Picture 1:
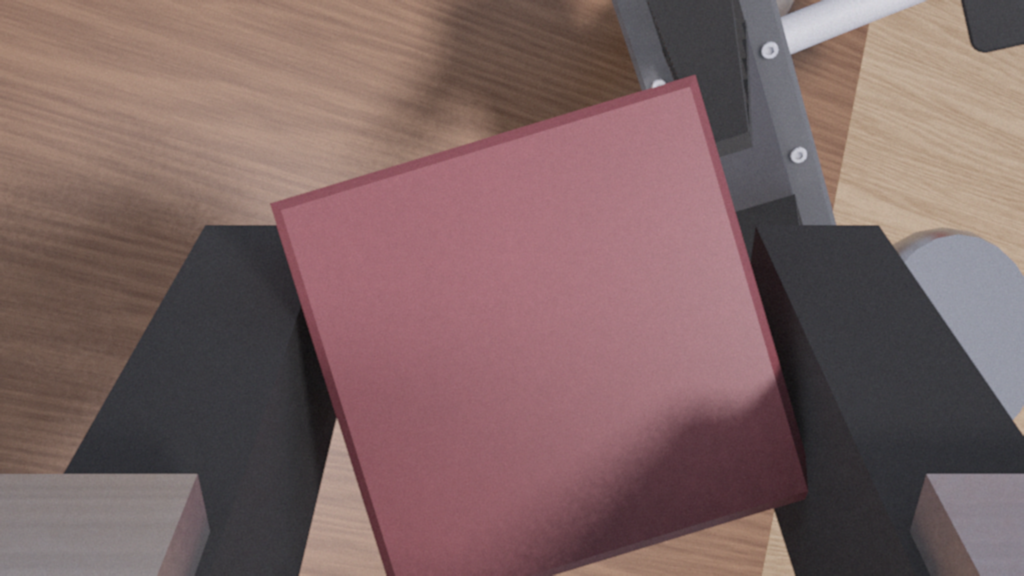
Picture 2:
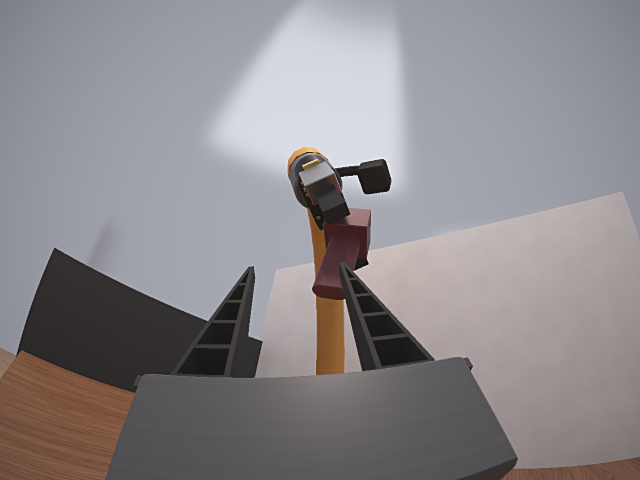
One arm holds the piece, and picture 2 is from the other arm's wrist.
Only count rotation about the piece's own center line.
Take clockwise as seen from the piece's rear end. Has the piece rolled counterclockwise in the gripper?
yes
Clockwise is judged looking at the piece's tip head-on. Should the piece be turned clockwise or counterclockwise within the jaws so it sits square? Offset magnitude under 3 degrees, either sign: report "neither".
counterclockwise
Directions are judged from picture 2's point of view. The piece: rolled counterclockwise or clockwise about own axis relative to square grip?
clockwise
